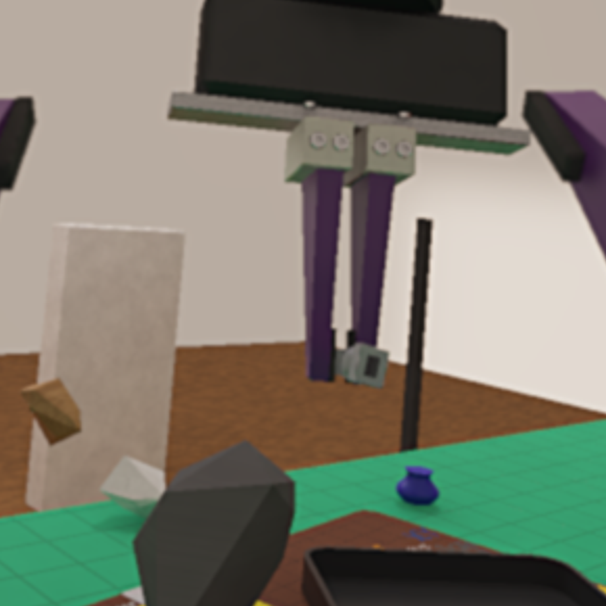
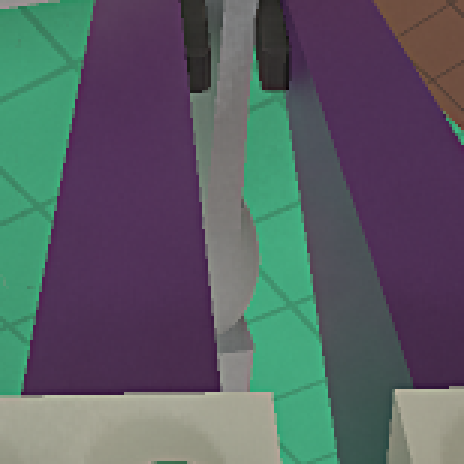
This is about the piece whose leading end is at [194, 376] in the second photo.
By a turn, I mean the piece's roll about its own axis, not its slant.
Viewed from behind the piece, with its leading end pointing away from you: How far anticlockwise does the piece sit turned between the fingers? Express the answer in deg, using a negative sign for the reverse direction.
10
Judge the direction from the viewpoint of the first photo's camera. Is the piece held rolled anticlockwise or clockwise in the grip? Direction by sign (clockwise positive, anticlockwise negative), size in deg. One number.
10
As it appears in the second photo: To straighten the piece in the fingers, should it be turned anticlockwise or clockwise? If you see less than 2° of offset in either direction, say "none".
clockwise
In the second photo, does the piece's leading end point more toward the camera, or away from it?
away
